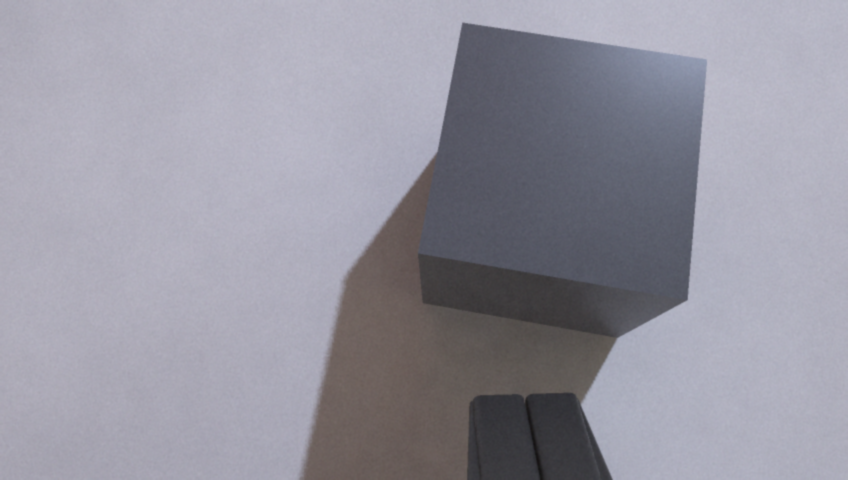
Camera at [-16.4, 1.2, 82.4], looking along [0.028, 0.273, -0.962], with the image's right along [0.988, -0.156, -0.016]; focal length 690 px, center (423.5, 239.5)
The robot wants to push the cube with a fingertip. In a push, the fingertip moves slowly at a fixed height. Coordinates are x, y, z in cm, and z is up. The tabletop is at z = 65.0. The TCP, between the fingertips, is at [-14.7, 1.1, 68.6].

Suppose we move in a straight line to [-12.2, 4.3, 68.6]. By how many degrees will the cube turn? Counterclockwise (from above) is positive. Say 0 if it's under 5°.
20

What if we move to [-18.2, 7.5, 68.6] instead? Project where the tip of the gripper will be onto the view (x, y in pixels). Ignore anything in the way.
[306, 153]

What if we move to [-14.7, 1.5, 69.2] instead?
[522, 403]

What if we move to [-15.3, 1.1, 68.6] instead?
[489, 431]

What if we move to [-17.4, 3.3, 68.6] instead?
[366, 336]
